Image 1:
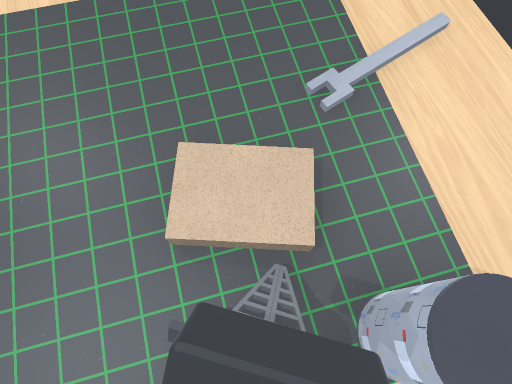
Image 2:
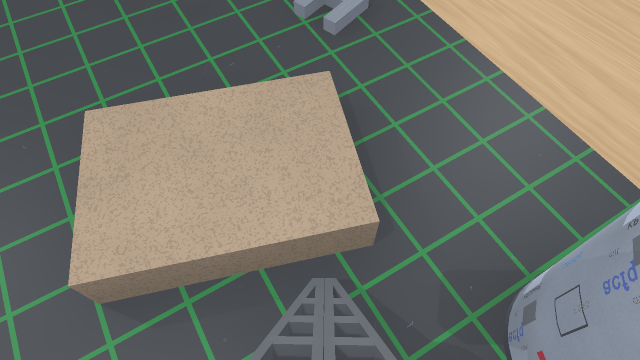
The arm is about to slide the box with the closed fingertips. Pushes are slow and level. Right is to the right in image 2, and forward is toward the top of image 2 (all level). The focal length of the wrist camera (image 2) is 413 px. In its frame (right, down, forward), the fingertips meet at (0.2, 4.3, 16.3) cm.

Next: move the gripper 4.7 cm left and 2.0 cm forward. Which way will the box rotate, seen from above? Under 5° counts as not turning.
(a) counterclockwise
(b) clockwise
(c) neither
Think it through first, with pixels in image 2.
The push goes from (324, 288) to (211, 241).
In image 2, it goes mostly left.
The center of mass is at (225, 176).
The push's line passes below the center of mass.
Pushing left, below the center of mass, turns it clockwise.
Answer: b
